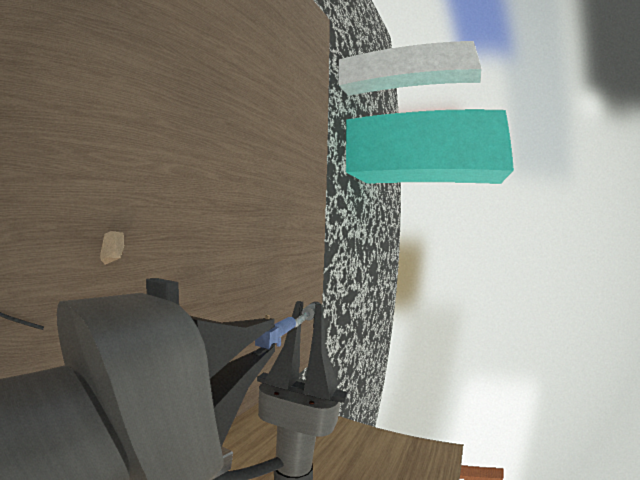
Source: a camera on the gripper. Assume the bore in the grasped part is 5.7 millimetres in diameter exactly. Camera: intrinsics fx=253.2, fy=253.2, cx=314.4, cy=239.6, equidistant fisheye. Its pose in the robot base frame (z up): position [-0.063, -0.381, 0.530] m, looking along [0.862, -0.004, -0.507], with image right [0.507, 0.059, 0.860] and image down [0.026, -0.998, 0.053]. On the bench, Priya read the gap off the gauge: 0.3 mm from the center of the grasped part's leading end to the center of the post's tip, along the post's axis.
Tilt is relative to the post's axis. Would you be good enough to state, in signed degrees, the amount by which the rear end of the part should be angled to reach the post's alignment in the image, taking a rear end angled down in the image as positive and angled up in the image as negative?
+2°
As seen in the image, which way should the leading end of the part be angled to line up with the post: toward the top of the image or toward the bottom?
top
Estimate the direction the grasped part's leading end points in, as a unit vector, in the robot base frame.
[0.98, -0.03, -0.20]
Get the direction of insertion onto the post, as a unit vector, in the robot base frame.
[0.97, 0.00, -0.22]
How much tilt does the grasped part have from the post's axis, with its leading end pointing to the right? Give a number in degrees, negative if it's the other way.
1
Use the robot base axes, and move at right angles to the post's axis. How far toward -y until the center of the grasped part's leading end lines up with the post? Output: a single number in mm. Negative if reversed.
1.4
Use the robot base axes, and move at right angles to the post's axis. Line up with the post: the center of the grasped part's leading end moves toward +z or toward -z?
+z
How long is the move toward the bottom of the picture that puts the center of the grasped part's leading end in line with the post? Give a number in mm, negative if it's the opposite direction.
1.6
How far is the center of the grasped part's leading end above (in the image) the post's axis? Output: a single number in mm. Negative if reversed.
1.6
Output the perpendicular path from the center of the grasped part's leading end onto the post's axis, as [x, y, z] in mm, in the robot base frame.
[0.7, -1.4, 2.9]
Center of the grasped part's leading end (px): [290, 322]
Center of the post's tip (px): [294, 324]
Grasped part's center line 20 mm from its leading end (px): [279, 329]
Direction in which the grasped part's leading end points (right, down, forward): [0.32, 0.05, 0.95]
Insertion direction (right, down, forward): [0.30, 0.01, 0.95]
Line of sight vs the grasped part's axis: 29 degrees
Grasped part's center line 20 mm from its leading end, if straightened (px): [279, 330]
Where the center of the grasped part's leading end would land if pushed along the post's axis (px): [290, 322]
